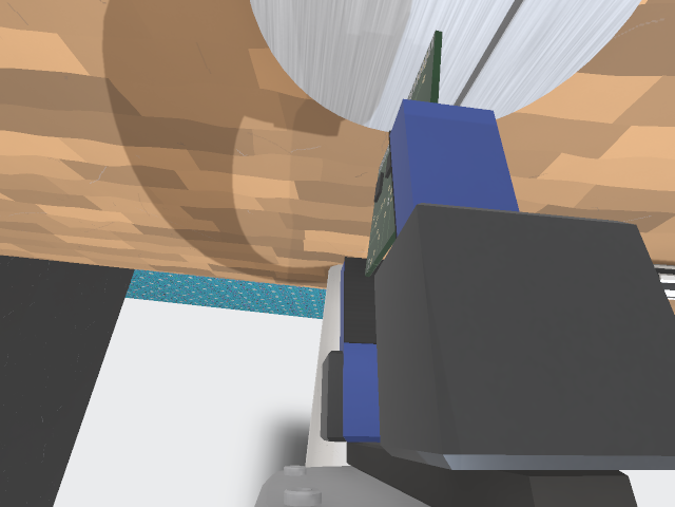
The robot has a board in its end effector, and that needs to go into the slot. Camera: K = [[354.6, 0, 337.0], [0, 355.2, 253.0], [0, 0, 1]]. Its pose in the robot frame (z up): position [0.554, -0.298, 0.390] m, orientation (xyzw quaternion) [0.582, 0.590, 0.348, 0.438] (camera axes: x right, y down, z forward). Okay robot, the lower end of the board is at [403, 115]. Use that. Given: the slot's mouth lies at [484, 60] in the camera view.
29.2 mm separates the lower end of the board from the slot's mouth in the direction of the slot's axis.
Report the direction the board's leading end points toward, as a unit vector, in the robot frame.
[0.01, 0.04, -1.00]
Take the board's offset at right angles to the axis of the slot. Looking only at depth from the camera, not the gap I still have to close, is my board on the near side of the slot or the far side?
It's on the near side.
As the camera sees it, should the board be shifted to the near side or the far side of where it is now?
the far side
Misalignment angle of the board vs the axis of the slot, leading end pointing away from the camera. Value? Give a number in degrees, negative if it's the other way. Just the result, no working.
1.1
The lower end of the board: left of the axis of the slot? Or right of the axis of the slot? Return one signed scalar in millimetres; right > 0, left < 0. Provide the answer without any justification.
-23.4
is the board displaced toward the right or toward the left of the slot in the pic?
toward the left
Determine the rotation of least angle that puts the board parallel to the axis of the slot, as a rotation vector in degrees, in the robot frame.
[-2, 1, 0]
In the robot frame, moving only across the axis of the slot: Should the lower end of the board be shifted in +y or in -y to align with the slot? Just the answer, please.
+y
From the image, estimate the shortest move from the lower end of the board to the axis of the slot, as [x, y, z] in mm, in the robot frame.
[5.2, 25.1, 0.0]
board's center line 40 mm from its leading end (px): [389, 241]
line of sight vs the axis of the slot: 40.5°
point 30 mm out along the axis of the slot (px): [488, 134]
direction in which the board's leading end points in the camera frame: [0.15, -0.91, 0.38]
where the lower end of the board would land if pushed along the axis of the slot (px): [407, 43]
